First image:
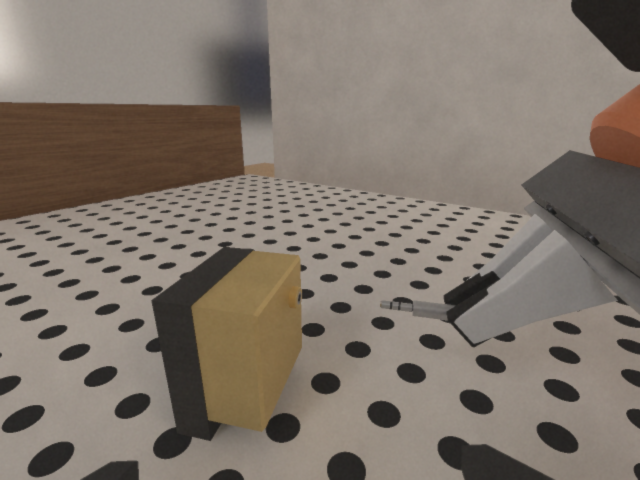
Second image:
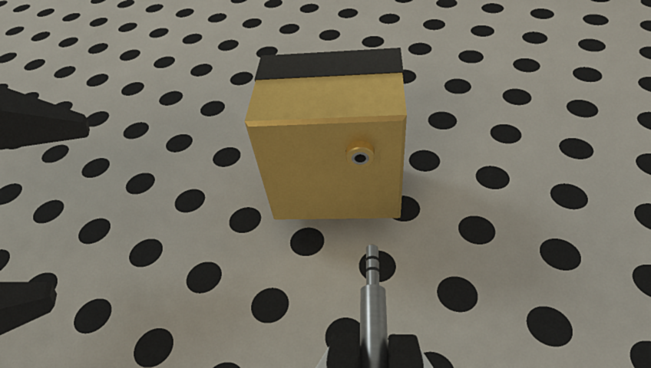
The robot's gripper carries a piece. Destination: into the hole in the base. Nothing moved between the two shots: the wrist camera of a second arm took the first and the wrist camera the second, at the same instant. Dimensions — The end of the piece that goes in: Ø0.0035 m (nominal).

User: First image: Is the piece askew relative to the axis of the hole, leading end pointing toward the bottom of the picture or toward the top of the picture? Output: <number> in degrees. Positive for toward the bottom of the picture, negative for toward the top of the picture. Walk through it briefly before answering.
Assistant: Leading end at (380, 304)
20 mm back along its center line: (427, 309)
If it were straight, that would be at (427, 309)
The difference has a component of 0.0 px toward the top of the picture
At about 2.36 px/mm, that's 0.0 / 2.36 = 0.0 mm
Its rear end leans asin(0.0 / 20) = 0° that way
=> 0

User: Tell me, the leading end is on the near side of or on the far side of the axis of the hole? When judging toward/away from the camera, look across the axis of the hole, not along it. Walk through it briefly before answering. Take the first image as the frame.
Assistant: The first image: leading end at (380, 304), hole at (299, 297)
The second image: leading end at (372, 246), hole at (360, 158)
Let g be the gap along the axis, d the offset away from the first image's camera, and s the offset downward in the first image
s ≈ -1.8 mm
In the first image it looks 35.8 mm out along the axis: 0.97 g + 0.26 d = 35.8
In the second image it looks 3.4 mm across the axis (right is positive): 0.87 d - 0.49 s = 3.4
Solving: g = 36.1 mm, d = 2.9 mm
=> far side
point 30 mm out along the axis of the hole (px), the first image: (365, 306)
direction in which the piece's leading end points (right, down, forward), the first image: [-0.97, -0.08, 0.22]
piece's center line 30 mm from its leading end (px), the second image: (374, 350)
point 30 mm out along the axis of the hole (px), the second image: (360, 229)
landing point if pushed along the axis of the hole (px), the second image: (370, 158)
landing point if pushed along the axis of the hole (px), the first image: (301, 294)
